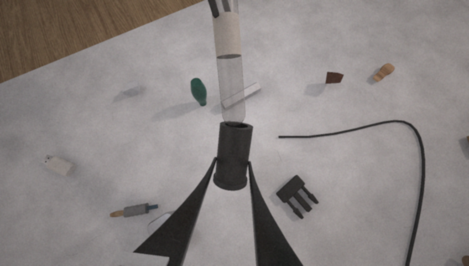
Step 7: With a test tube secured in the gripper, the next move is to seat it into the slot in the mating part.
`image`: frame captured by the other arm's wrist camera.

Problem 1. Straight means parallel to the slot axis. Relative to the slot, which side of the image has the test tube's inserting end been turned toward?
Right

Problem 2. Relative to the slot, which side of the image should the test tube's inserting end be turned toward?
Left

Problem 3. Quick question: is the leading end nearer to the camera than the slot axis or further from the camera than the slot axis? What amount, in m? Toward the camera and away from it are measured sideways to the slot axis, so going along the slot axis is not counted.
Unclear from this view: somewhere between 0.0090 m nearer and 0.0070 m further. A closer look or another angle would help.

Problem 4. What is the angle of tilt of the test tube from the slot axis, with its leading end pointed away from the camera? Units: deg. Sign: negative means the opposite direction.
-1
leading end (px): (234,125)
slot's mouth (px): (236,124)
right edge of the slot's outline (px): (248,126)
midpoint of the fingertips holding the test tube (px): (224,20)
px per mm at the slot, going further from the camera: 0.3
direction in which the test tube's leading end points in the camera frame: [0.08, 0.97, 0.24]

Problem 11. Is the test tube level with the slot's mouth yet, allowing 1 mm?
yes
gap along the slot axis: 0.0005 m
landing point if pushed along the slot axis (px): (234,125)
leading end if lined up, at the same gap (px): (236,124)
